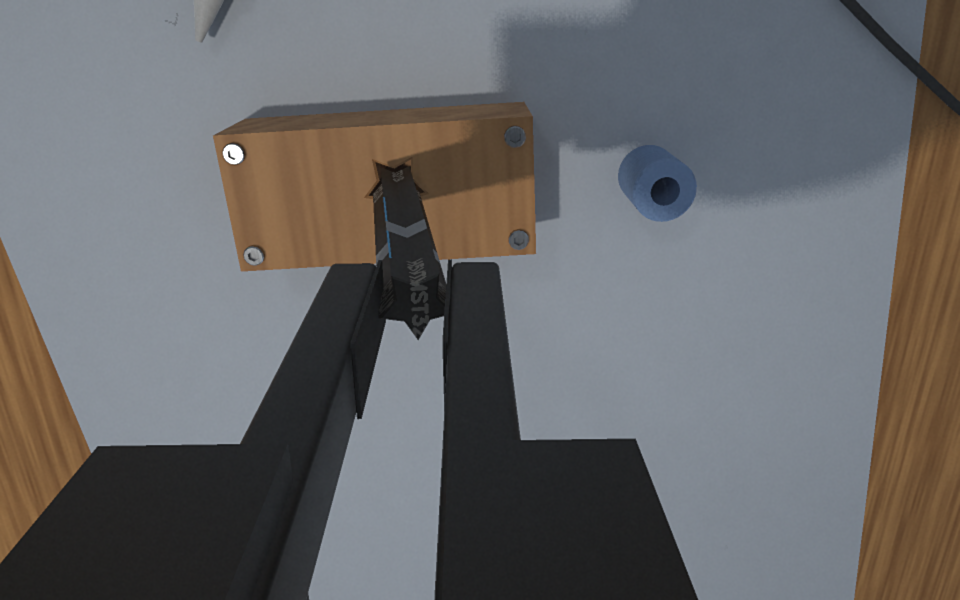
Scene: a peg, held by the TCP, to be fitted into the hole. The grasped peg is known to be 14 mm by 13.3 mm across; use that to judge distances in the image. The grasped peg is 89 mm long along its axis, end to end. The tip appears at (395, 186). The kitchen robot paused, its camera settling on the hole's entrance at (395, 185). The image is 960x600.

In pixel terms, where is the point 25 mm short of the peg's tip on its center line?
(399, 208)

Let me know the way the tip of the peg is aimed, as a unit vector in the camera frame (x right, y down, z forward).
[-0.15, -0.39, 0.91]

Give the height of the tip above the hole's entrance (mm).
4.2

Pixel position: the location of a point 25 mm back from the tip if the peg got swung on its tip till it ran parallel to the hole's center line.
(387, 209)

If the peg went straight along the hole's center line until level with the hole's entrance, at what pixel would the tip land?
(397, 182)

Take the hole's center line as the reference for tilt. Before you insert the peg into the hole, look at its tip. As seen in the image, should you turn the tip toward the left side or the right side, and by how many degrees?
The right side, 8 degrees

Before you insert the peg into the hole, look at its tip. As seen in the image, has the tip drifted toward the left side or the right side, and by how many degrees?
The left side, 8 degrees

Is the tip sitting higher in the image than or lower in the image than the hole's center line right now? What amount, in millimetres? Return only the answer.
0.8 mm higher

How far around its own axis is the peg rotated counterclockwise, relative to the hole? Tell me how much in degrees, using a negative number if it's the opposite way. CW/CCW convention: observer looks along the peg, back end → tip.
-3

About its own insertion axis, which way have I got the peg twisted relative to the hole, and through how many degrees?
Clockwise, through 3 degrees.
